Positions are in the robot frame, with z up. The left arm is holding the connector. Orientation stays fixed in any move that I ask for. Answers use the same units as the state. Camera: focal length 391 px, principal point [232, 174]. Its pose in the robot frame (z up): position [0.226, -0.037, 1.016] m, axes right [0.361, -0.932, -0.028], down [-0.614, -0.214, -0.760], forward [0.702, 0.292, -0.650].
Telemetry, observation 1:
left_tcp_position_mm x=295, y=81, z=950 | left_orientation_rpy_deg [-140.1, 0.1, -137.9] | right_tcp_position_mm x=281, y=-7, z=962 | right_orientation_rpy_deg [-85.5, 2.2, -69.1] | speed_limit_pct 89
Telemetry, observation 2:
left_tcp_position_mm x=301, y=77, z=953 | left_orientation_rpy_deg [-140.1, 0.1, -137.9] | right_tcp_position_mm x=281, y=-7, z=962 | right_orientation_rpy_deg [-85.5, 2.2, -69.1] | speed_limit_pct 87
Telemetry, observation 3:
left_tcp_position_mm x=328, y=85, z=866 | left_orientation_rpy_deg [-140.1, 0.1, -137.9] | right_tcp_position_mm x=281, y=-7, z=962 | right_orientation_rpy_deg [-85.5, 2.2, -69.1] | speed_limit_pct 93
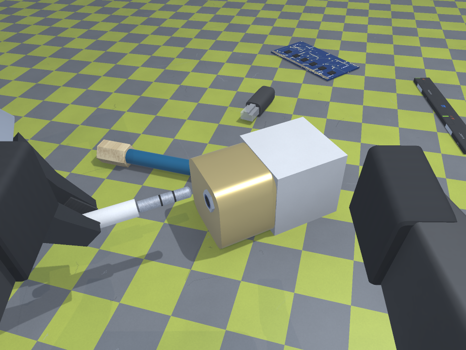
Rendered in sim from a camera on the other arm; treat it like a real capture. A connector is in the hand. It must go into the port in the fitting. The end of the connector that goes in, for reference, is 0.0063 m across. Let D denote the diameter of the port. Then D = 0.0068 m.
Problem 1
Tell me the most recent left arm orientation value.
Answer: [-140.1, 0.1, -137.9]
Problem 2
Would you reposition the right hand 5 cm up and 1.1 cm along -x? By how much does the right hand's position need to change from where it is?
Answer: x=-11, y=0, z=50
